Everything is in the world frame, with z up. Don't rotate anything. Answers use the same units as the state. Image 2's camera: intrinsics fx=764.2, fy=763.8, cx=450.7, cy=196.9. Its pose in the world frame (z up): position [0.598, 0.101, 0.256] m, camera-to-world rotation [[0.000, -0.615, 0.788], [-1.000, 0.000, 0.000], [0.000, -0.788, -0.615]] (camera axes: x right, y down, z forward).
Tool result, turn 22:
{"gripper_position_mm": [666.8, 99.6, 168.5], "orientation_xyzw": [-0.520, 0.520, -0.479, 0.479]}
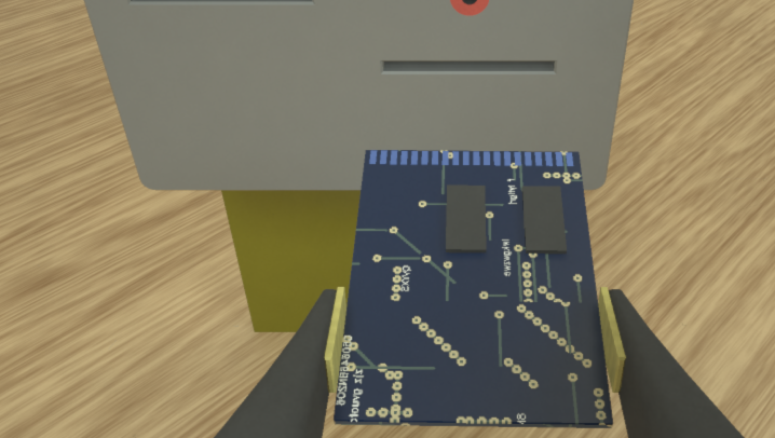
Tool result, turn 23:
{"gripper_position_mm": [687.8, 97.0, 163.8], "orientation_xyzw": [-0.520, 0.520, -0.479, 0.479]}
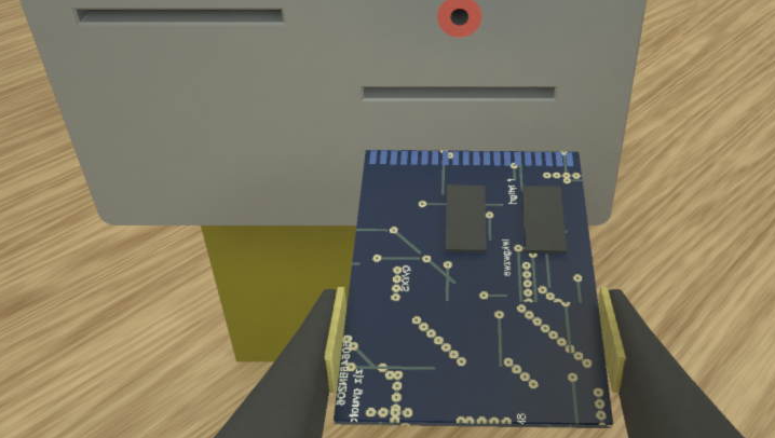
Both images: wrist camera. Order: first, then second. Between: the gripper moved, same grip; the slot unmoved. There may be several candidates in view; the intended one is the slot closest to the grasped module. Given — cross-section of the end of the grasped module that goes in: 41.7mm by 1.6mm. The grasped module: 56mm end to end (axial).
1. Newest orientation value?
[-0.520, 0.520, -0.479, 0.479]
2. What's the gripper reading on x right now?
687.8
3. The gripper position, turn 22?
[666.8, 99.6, 168.5]
